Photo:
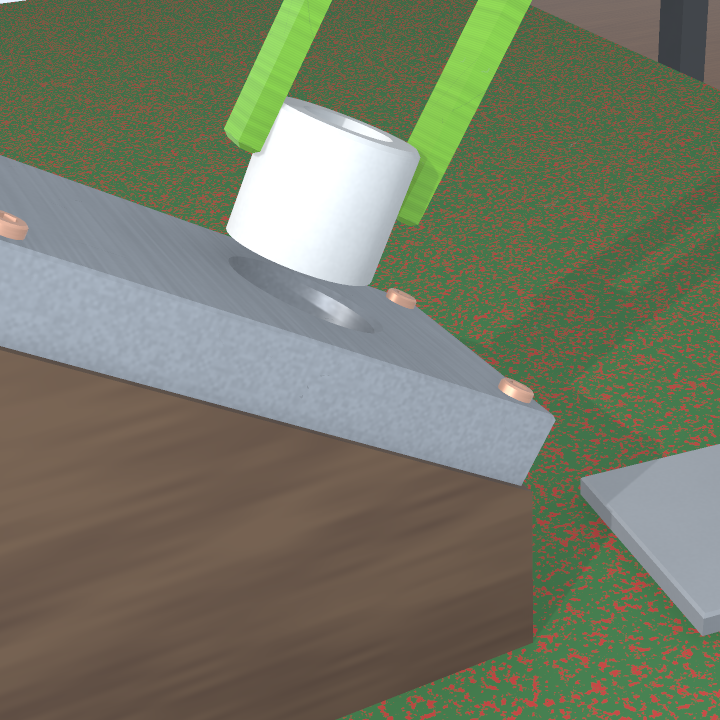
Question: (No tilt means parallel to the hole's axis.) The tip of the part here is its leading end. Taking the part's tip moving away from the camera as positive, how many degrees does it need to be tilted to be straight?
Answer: -3.0°
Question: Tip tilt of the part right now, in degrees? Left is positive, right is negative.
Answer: -3.8°
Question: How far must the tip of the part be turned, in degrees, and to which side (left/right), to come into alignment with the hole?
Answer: 3.8 degrees, left
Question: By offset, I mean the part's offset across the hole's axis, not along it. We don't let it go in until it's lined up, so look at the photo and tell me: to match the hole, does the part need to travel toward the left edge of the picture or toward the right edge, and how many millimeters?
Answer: Toward the right edge, 3.8 mm
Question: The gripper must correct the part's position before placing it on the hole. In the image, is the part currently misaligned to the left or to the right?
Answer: To the left
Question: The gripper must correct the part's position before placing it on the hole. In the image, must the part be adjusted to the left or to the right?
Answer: To the right
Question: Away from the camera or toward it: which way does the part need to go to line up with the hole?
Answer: toward
